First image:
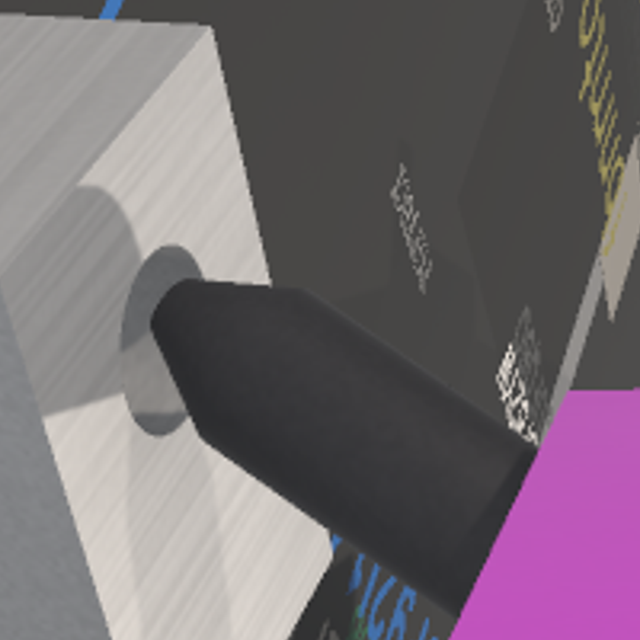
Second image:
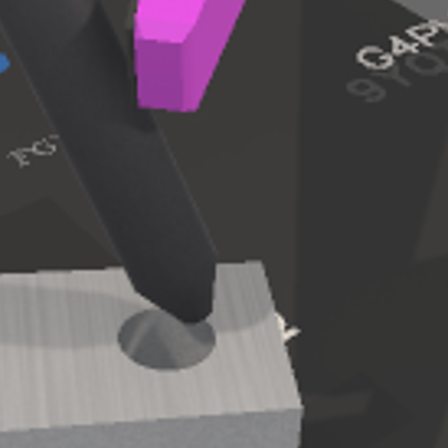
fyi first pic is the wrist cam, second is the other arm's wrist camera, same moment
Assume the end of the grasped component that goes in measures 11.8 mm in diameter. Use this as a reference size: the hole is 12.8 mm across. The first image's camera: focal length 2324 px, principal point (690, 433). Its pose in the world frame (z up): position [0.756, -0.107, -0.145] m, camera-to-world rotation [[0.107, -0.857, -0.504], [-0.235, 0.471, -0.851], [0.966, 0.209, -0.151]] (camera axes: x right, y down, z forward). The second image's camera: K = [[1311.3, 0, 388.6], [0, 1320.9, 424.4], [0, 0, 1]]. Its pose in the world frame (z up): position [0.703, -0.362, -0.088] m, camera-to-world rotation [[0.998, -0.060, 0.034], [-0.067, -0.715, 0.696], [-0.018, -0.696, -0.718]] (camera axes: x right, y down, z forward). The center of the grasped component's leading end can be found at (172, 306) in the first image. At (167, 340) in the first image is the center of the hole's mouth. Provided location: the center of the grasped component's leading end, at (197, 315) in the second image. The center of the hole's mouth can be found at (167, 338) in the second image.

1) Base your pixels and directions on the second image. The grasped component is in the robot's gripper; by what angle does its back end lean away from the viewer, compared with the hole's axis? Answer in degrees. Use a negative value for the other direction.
13

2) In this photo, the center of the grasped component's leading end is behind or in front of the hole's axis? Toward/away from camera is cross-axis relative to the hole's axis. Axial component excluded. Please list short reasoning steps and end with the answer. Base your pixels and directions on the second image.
The second image: leading end at (197, 315), hole at (167, 338)
The first image: leading end at (172, 306), hole at (167, 340)
Let g be the gap along the axis, d the offset away from the second image's camera, and s the offset to the right in the second image
s ≈ 3.9 mm
In the second image it looks 3.0 mm out along the axis: 0.76 g + 0.65 d - 0.01 s = 3.0
In the first image it looks 0.1 mm out along the axis: 0.89 g - 0.39 d - 0.23 s = 0.1
Solving: g = 2.1 mm, d = 2.2 mm
Answer: Behind

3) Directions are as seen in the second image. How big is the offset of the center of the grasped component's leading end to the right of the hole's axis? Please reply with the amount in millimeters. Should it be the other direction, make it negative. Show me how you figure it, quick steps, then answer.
Leading end at (197, 315), hole at (167, 338)
Gap along the axis ≈ 2.1 mm
Pushed straight in, it lands at (197, 328)
Its miss has a component of 29.6 px to the right
Scale that way ≈ 7.64 px/mm
Offset = 29.6 / 7.64 = 3.9 mm
Answer: 3.9

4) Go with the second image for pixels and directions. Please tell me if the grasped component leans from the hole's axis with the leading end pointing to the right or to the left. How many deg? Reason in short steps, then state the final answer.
Leading end at (197, 315)
30 mm back along its center line: (96, 107)
If it were straight, that would be at (204, 115)
The difference has a component of 109.3 px to the left
At about 8.6 px/mm, that's 109.3 / 8.6 = 12.7 mm
Its back end leans asin(12.7 / 30) = 25° that way, so its leading end points to the right
Answer: 25° right
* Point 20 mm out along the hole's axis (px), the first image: (452, 367)
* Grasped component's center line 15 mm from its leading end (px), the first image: (356, 435)
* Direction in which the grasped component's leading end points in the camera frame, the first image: [-0.81, -0.55, 0.18]
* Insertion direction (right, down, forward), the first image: [-0.97, -0.09, 0.24]
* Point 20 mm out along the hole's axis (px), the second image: (168, 211)
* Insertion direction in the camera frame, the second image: [-0.13, 0.72, 0.69]
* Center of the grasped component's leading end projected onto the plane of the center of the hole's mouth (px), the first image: (142, 303)

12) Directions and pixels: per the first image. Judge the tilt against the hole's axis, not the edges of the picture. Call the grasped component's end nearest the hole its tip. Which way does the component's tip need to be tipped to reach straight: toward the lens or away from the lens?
Away from the lens, by 2°.

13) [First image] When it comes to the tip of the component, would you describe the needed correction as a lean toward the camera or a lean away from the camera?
Away
